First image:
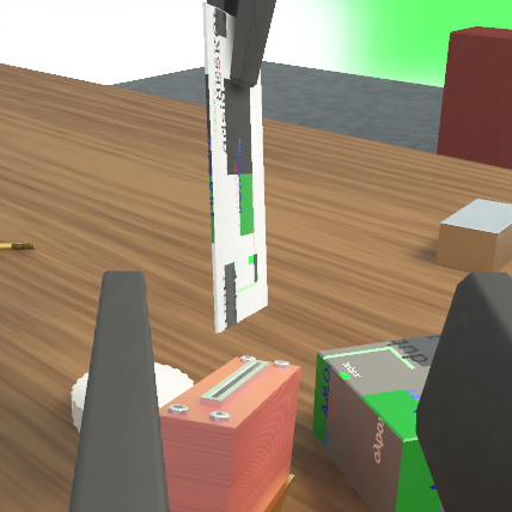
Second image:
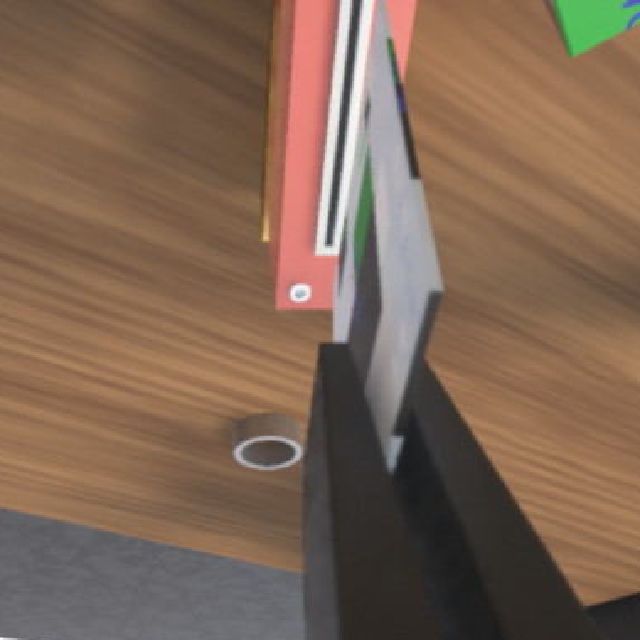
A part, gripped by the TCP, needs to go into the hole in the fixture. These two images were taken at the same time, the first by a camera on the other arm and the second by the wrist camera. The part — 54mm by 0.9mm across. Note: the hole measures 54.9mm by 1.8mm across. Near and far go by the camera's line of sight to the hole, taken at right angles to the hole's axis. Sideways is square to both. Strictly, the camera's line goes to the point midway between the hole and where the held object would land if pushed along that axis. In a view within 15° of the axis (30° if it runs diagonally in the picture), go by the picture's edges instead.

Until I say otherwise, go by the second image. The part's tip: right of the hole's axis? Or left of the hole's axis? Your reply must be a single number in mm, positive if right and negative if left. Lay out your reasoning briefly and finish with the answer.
Leading end at (355, 159), hole at (342, 126)
Gap along the axis ≈ 18.1 mm
Pushed straight in, it lands at (342, 125)
Its miss has a component of 0.6 px right
Scale that way ≈ 5.13 px/mm
Offset = 0.6 / 5.13 = 0.1 mm
Final answer: 0.1
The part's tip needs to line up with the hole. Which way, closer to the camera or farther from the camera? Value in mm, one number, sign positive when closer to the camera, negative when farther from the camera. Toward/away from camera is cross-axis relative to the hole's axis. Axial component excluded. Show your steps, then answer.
The second image: leading end at (355, 159), hole at (342, 126)
The first image: leading end at (243, 318), hole at (238, 377)
Let g be the gap along the axis, d the offset away from the second image's camera, and s the offset to the right in the second image
s ≈ 0.1 mm
In the second image it looks 6.3 mm out along the axis: 0.36 g + 0.93 d = 6.3
In the first image it looks 17.7 mm out along the axis: 0.98 g - 0.22 d + 0.05 s = 17.7
Solving: g = 18.0 mm, d = -0.2 mm
Final answer: -0.2
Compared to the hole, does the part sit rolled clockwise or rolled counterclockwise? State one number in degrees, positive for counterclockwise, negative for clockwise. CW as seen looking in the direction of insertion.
-1
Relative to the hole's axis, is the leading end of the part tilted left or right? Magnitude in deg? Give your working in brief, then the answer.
Leading end at (355, 159)
50 mm back along its center line: (361, 315)
If it were straight, that would be at (410, 310)
The difference has a component of 47.2 px left
At about 7.92 px/mm, that's 47.2 / 7.92 = 6.0 mm
Its back end leans asin(6.0 / 50) = 7° that way, so its leading end points right
Final answer: right, 7 degrees
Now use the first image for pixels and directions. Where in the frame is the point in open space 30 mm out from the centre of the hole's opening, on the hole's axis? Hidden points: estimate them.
(247, 278)
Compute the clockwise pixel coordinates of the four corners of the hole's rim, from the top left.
(210, 396), (256, 361), (261, 362), (216, 397)
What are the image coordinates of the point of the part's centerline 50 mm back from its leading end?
(237, 146)
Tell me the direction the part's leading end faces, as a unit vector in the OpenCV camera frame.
[0.06, 0.98, 0.16]
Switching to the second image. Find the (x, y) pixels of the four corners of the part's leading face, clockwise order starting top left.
(377, 4), (382, 5), (339, 278), (334, 278)
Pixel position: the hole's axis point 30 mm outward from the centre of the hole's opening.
(365, 188)
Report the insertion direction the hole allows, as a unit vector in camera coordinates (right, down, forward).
[0.01, -0.65, 0.76]
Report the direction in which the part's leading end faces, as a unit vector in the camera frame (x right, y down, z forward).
[0.14, -0.66, 0.74]
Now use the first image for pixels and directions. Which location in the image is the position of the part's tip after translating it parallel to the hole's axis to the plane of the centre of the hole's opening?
(238, 377)
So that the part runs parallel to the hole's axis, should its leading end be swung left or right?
left
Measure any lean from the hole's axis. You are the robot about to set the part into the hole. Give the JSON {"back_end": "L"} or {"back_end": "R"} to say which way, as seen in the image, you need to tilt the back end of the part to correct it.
{"back_end": "R"}
